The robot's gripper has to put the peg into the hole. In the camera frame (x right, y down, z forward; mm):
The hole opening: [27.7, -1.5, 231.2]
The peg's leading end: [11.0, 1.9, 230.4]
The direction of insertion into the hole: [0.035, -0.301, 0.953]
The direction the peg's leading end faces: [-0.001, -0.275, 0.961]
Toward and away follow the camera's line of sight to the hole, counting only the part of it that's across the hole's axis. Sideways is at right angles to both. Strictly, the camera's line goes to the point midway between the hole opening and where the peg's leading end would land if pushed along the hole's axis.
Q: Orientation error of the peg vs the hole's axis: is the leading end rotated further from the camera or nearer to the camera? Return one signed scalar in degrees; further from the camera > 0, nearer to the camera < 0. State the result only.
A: +1
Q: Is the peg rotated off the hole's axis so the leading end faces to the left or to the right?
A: left
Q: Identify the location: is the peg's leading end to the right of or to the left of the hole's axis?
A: left
